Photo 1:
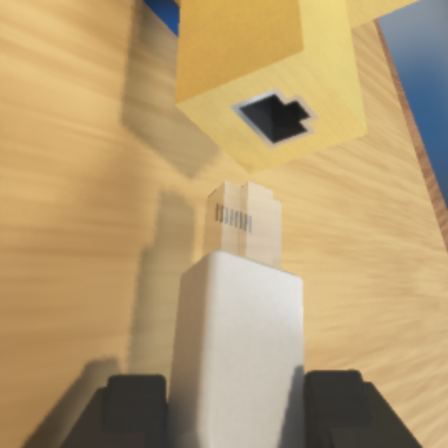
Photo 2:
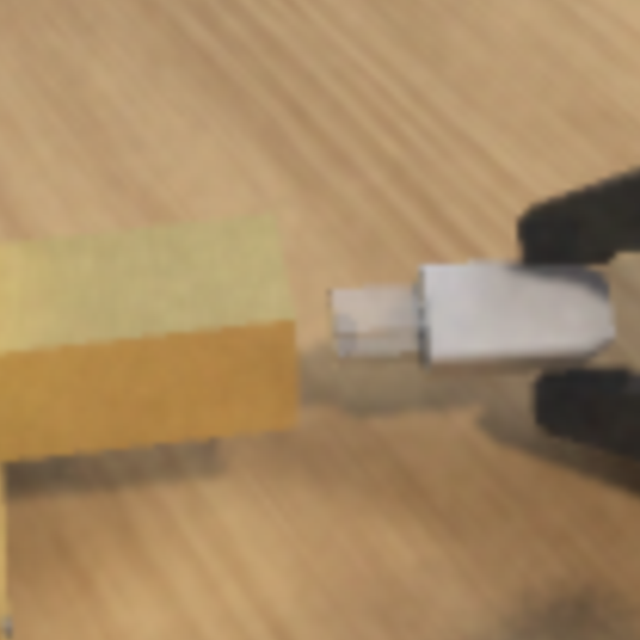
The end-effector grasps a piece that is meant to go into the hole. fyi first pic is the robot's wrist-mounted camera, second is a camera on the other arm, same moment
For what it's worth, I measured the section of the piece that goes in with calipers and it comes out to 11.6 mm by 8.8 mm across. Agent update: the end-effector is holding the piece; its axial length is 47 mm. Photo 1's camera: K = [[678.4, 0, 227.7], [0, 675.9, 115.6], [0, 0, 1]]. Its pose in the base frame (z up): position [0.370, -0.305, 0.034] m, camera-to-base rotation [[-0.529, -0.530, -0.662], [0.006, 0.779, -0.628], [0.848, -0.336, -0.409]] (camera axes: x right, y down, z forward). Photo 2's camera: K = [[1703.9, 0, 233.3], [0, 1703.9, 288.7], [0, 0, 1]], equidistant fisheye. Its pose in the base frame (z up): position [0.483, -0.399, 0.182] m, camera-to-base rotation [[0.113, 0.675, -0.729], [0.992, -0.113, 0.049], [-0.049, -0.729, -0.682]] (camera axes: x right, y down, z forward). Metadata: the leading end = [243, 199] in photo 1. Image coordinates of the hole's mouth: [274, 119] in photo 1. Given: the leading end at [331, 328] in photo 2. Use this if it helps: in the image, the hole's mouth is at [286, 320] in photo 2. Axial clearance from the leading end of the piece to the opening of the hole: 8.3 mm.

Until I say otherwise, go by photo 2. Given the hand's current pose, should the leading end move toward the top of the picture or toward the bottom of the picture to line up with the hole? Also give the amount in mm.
up, 2.3 mm
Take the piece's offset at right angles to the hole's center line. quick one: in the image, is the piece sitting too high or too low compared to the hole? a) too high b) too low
b
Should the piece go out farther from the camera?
No
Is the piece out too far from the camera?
Yes
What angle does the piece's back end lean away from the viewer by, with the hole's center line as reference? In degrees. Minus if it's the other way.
-1
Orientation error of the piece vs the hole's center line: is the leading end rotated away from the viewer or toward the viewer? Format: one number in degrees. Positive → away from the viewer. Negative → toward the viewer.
1
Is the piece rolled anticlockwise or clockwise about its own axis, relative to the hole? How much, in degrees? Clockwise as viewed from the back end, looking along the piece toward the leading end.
anticlockwise, 27 degrees
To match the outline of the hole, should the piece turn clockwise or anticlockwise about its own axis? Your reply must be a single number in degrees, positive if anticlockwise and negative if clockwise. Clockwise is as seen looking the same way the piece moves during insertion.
-27
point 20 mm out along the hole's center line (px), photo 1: [280, 221]
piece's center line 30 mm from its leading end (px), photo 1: [237, 367]
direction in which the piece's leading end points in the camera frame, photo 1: [0.05, -0.76, 0.65]
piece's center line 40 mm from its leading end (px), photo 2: [564, 314]
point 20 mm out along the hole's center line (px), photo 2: [410, 305]
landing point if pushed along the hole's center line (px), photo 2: [282, 334]
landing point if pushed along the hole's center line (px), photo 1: [243, 161]
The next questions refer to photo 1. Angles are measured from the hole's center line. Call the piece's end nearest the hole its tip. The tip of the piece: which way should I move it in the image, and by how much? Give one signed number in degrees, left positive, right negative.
3°
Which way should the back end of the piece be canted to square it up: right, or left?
It should be canted right.
